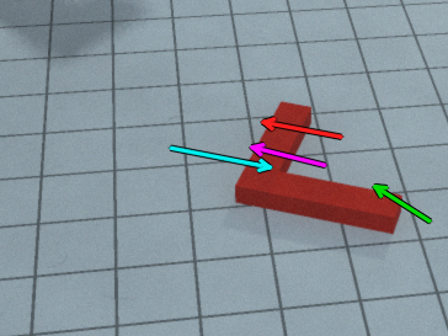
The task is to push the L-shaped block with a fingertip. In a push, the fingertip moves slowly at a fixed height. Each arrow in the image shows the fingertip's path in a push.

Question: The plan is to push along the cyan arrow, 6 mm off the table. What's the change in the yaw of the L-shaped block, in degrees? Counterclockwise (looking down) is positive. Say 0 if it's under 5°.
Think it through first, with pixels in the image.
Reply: The push goes from [171, 148] to [269, 167].
In the image, it goes mostly right.
The center of mass is at [302, 174].
The push's line passes through the center of mass.
Pushing right, through the center of mass, slides it with almost no turn.
Answer: 0
